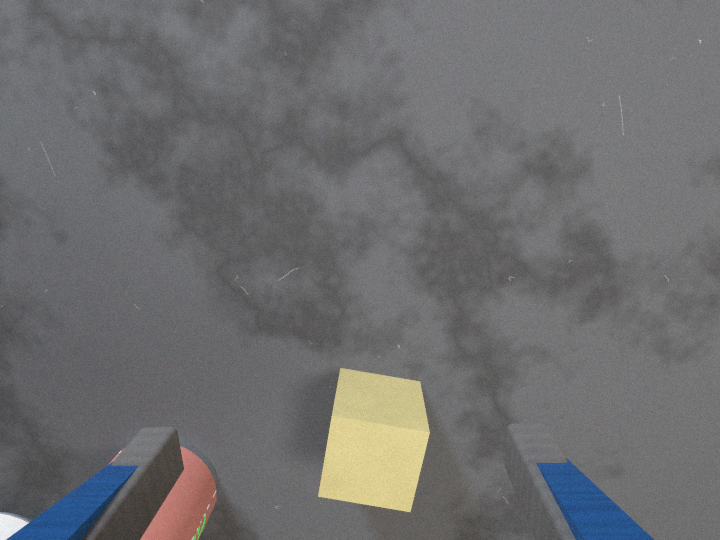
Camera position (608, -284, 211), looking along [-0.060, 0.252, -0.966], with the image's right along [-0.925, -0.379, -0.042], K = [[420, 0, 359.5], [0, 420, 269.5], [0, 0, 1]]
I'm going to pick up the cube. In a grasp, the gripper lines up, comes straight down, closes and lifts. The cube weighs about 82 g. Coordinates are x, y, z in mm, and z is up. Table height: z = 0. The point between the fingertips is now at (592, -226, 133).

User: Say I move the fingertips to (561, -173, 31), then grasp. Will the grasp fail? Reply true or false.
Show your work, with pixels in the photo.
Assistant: Open fingertips: (305, 417) and (449, 415)
Their height above the table: 31 mm
Way in: clear.
The fingers overlap it by 14 mm from their tips.
Width at the pads: 46 mm
Once gripped, the pads press on it about 5° from head-on.
Weight: about 82 g
Center of mass: (372, 434), 18 mm horizontally from the middle of where it's gripped
The pads can hold that.
Answer: false
